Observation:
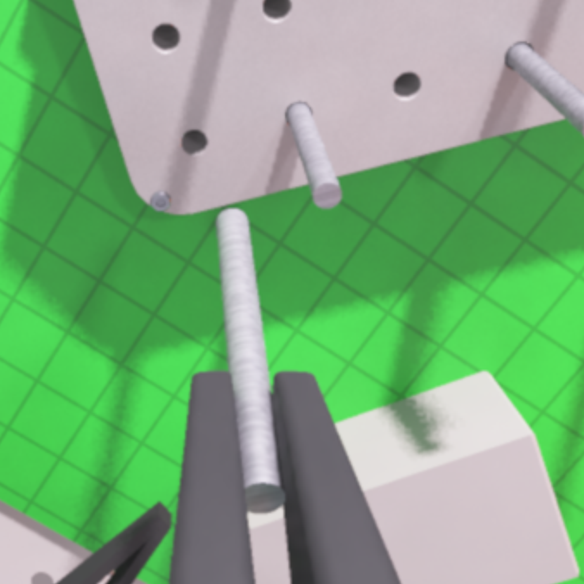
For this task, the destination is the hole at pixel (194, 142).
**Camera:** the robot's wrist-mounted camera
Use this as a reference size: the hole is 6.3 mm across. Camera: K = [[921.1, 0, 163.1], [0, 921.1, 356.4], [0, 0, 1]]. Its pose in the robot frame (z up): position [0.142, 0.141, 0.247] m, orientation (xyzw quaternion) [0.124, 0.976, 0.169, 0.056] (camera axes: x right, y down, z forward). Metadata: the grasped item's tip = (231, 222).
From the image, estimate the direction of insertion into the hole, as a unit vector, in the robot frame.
[0.00, -0.25, -0.97]
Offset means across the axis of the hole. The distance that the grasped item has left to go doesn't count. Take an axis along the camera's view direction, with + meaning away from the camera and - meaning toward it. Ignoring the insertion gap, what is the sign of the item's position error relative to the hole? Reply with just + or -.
-
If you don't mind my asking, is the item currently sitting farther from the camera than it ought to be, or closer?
closer
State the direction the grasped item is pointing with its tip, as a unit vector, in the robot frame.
[-0.02, -0.31, -0.95]
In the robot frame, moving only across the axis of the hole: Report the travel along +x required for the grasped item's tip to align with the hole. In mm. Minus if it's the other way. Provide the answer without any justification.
7.2
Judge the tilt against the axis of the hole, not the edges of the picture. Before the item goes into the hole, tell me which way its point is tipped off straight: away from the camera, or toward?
Toward
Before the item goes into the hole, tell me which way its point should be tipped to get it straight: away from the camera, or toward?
Away
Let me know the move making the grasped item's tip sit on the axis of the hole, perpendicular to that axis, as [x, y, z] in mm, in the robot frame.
[7.2, 8.5, -2.1]
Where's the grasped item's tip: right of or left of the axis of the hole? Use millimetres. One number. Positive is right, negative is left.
5.8
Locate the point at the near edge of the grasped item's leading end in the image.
(230, 208)
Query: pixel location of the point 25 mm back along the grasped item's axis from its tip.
(241, 306)
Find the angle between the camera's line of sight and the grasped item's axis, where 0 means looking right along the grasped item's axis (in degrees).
30
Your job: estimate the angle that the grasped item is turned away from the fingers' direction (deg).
1
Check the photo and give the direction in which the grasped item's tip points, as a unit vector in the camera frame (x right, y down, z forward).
[0.00, -0.62, 0.79]
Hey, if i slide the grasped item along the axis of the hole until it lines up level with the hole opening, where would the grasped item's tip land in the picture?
(214, 99)
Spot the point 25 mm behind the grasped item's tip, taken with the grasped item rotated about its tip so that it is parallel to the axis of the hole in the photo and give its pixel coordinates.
(242, 295)
